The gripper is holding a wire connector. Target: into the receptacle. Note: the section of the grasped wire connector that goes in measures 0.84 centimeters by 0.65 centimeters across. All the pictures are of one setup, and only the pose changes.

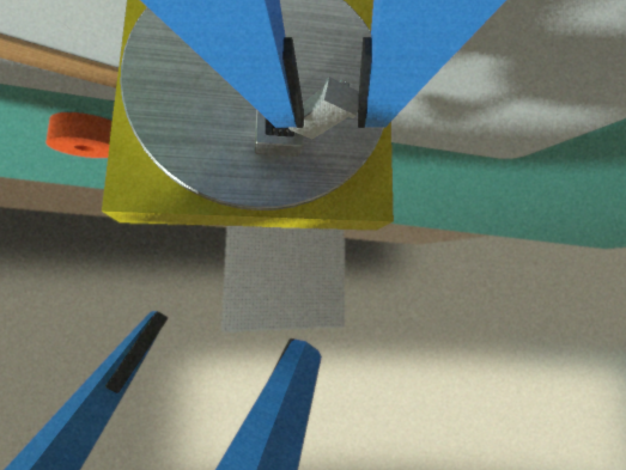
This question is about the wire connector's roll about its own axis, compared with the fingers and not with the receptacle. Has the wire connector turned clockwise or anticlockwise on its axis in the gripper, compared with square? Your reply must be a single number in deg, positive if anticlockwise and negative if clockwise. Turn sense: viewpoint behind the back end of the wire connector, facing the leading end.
-12

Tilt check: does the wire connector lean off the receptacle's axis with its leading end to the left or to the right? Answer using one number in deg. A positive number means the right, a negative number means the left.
-19
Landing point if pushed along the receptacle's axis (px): (301, 127)
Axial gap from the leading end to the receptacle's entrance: 0.2 cm

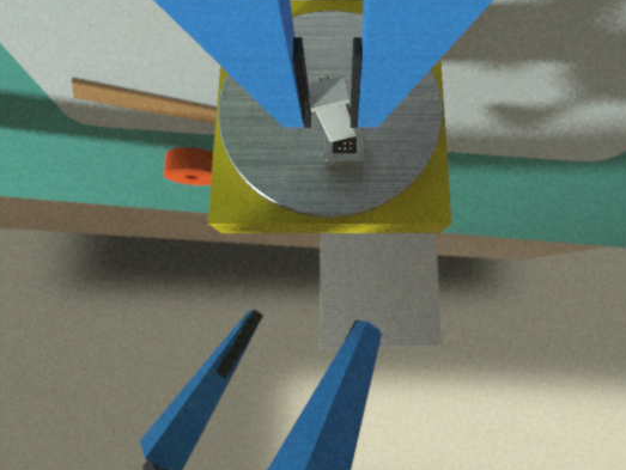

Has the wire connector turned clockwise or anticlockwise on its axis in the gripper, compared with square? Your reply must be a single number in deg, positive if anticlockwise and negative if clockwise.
11

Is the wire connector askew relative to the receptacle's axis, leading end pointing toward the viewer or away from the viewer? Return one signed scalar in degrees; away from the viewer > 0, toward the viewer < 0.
-1

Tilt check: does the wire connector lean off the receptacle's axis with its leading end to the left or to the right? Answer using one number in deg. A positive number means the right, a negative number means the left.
9
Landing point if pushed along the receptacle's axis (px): (341, 156)
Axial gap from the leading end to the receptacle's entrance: 2.3 cm

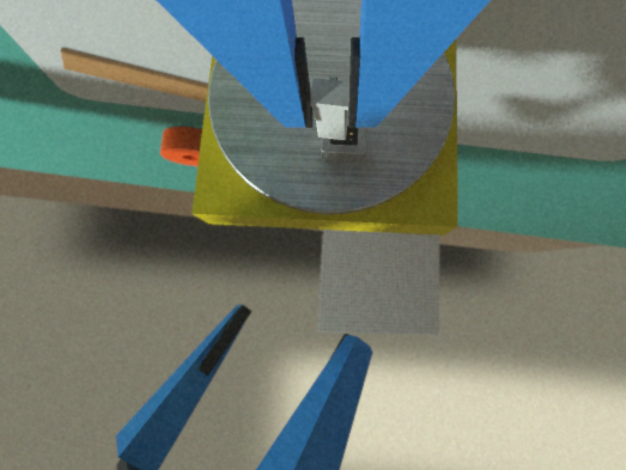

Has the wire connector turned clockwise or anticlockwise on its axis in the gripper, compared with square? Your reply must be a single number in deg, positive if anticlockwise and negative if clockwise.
-7

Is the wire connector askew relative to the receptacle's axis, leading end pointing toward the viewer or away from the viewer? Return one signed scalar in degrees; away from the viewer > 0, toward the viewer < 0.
-2

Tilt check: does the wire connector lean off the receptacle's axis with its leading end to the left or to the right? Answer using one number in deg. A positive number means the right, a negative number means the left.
0
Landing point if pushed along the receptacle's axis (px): (333, 138)
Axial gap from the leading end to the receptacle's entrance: 0.8 cm

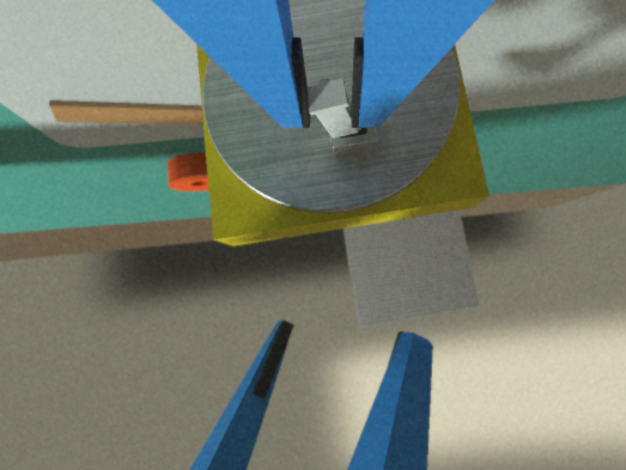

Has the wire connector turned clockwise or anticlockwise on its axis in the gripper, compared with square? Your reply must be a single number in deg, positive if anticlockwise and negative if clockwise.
10

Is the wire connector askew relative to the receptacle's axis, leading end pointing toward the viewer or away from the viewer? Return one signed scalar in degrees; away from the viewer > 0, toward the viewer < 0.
1

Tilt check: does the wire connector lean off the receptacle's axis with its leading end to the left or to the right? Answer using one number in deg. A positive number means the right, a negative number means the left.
7
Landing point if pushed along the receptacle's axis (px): (344, 126)
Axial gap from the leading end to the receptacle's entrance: 0.1 cm

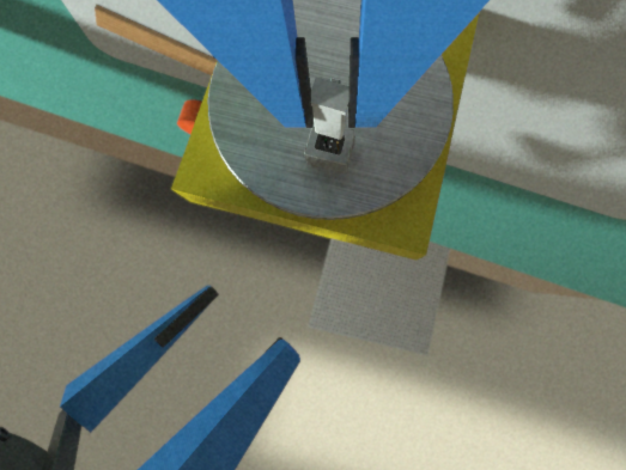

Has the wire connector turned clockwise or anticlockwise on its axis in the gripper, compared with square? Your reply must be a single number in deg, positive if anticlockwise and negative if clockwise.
-17

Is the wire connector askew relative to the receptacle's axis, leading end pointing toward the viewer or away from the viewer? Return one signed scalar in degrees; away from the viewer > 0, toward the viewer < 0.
2

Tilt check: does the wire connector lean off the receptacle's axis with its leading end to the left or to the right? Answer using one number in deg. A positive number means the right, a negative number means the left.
-1
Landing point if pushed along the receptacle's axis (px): (331, 137)
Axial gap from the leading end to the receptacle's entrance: 0.9 cm

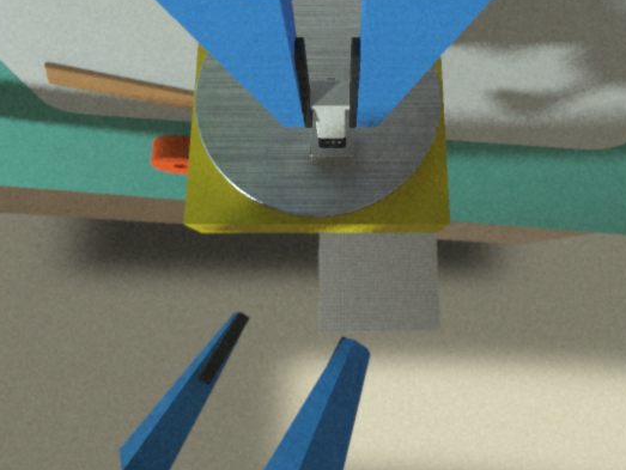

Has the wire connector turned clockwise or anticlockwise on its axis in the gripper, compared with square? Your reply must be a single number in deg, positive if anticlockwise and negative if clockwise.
0

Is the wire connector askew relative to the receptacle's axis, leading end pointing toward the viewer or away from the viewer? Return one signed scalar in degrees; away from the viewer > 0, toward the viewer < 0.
0

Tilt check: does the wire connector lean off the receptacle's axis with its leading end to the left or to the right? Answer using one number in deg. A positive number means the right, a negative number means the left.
0
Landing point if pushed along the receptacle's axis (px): (332, 137)
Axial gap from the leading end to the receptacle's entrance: 0.8 cm

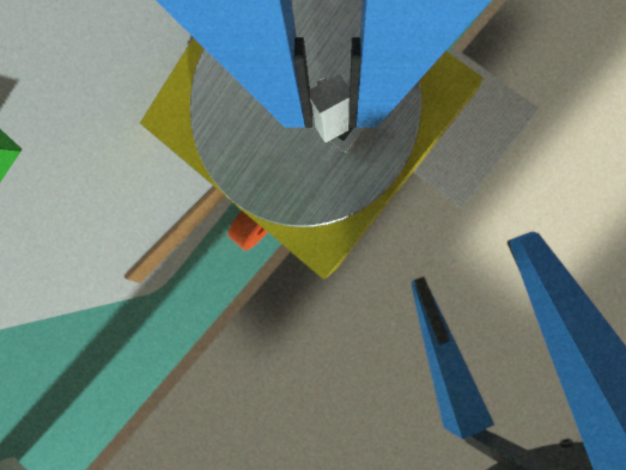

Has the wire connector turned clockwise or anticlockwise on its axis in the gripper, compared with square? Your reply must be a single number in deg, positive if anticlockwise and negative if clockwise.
30

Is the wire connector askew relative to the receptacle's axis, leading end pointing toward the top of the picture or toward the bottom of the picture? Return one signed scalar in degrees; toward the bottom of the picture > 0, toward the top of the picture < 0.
17

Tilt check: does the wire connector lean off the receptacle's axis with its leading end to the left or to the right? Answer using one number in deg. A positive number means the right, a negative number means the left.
-13
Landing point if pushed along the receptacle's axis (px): (340, 131)

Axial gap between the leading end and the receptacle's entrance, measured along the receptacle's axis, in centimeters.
Hard to tell from nearly end-on: roughly 0.5 to 2.1 cm. A look from the side would help.
